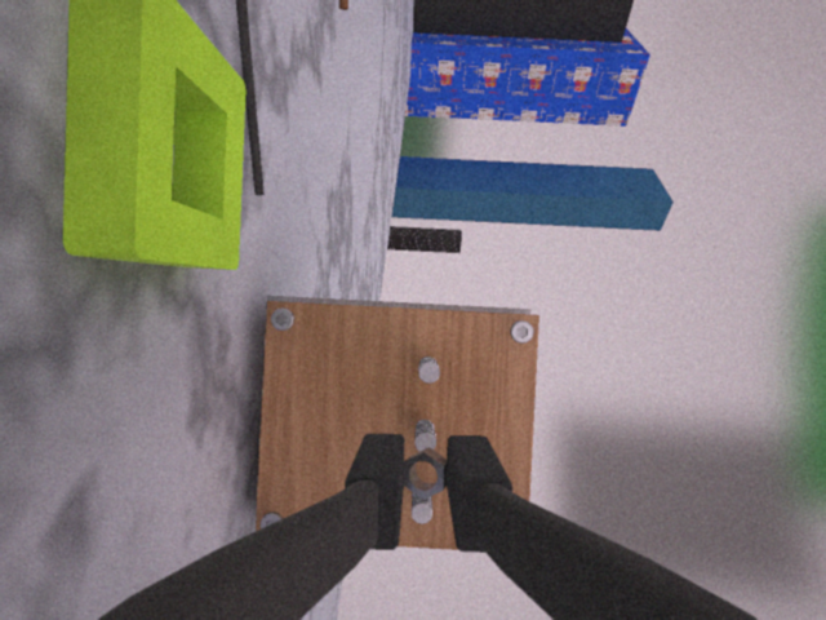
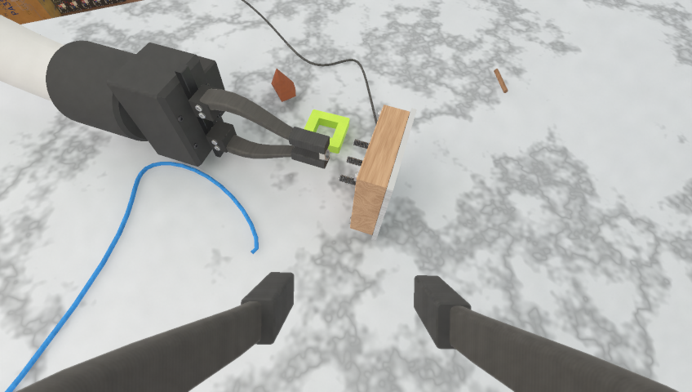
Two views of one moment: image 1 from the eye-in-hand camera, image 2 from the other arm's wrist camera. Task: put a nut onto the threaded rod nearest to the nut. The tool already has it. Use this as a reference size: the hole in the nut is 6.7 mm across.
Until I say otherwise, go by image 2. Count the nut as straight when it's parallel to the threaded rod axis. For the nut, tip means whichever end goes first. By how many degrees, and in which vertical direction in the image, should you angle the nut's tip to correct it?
10° down

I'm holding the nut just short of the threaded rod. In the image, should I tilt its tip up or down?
Down

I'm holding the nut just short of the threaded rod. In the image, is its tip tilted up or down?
Up

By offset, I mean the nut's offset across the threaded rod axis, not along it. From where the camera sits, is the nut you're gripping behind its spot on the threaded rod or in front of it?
In front

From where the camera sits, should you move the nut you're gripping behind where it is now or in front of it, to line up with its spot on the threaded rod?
Behind

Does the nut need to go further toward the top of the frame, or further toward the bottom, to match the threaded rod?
Further toward the top

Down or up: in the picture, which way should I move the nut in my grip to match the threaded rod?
up

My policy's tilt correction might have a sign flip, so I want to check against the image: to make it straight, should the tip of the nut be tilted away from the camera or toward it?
The tip should be tilted away from the camera.

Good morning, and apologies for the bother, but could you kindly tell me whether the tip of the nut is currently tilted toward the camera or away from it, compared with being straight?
Toward
